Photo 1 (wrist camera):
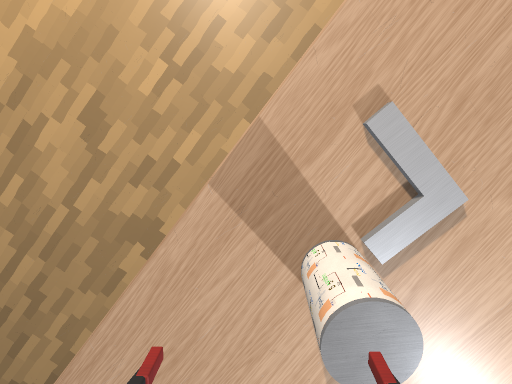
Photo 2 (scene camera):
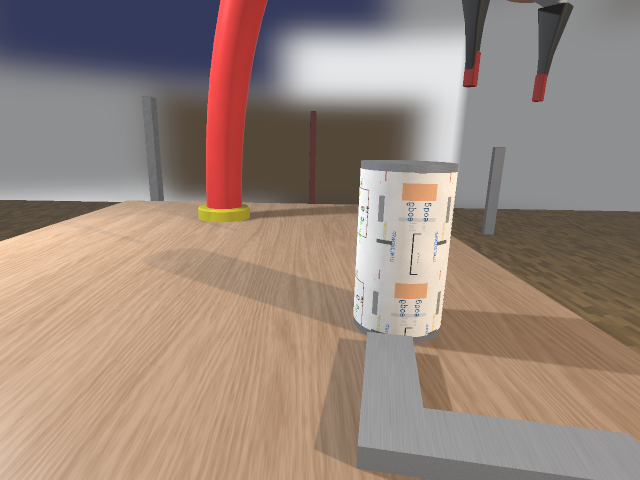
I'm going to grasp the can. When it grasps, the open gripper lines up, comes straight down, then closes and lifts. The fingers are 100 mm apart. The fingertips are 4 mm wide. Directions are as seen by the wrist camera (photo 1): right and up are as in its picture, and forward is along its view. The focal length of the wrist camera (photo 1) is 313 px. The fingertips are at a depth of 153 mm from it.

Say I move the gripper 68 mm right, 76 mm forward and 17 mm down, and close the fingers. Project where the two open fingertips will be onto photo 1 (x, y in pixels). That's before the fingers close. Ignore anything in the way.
(286, 322) and (424, 325)

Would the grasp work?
Yes.
